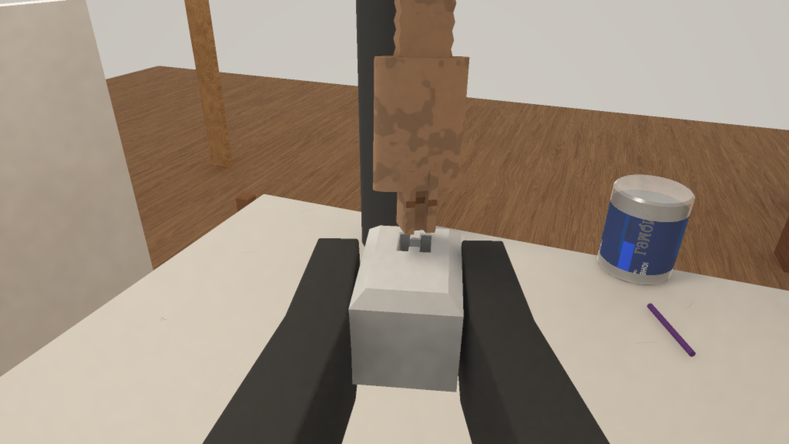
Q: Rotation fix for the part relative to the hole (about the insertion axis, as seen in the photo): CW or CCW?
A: CW
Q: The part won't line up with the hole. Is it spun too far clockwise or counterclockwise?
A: It's spun 21° too far counterclockwise.
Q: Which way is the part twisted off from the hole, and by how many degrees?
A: Counterclockwise, 21°
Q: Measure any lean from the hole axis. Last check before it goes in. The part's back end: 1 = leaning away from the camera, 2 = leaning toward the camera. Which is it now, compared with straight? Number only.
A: 1
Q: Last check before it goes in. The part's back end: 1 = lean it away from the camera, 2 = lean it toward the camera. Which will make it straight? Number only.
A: 2
